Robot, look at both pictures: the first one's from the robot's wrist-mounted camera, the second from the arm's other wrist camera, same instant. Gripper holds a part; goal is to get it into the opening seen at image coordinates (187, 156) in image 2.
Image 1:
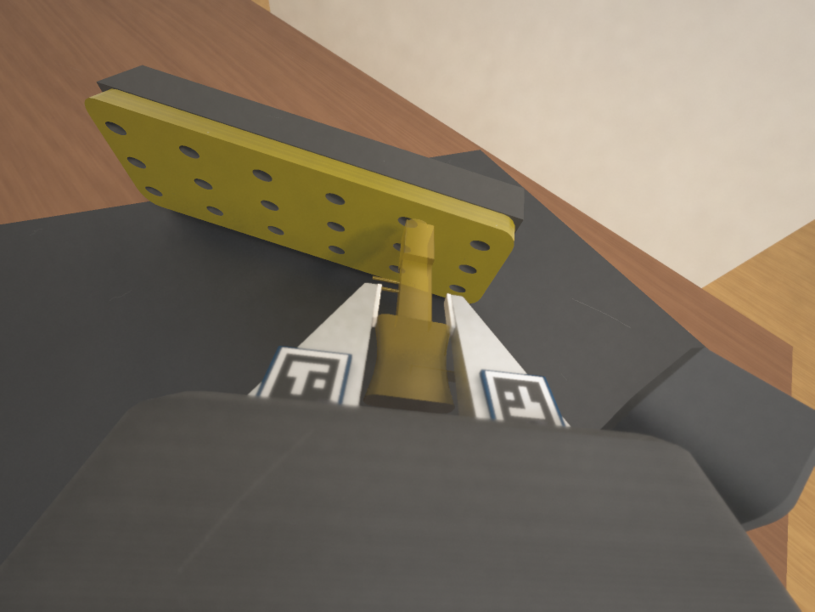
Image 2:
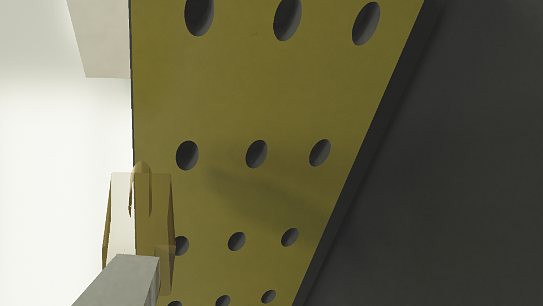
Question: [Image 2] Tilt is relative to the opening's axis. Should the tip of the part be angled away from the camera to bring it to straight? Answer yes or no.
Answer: no
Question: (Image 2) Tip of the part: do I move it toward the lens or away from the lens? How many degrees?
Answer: Toward the lens, 11°
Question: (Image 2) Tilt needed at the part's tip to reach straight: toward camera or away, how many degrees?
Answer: Toward, 11°
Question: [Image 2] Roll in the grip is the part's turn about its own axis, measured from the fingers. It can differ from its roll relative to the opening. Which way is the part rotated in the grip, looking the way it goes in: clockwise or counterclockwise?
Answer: clockwise
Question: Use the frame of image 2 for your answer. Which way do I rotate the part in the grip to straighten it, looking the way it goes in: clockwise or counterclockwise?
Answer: counterclockwise
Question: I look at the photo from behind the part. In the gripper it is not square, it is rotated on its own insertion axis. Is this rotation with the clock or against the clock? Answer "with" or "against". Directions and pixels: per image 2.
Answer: with
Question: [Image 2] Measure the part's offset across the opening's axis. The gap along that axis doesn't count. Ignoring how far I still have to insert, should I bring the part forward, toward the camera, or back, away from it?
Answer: I should bring it back.
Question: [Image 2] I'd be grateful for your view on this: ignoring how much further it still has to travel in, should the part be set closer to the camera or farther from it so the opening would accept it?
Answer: farther
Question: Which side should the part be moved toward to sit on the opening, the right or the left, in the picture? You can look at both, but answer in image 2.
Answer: right
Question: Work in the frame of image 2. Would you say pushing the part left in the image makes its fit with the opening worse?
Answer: Yes
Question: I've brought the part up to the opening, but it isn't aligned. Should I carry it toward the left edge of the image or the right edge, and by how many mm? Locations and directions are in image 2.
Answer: The right edge, 10.2 mm
